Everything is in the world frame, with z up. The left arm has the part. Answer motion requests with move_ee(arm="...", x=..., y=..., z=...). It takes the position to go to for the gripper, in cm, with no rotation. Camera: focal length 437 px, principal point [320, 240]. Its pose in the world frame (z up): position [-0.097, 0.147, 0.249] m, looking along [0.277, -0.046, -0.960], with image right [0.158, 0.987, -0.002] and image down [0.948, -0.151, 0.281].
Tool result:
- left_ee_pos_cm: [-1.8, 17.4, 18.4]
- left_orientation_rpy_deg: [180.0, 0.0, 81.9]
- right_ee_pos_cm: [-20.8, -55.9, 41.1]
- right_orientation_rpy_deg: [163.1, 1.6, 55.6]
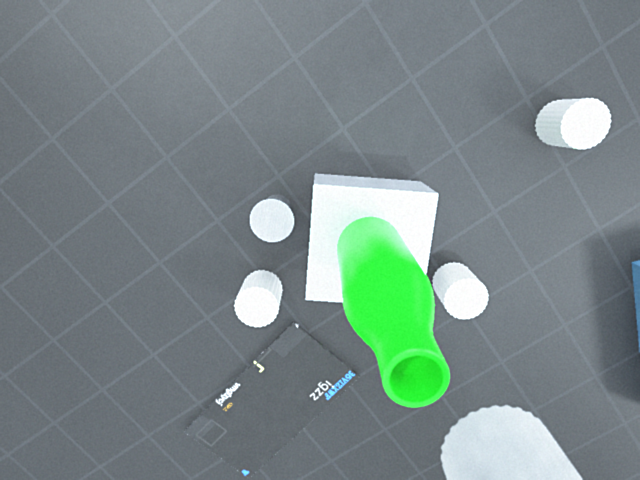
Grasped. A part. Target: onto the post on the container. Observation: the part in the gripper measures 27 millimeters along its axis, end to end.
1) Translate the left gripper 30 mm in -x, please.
move_ee(arm="left", x=-4.8, y=17.4, z=18.4)
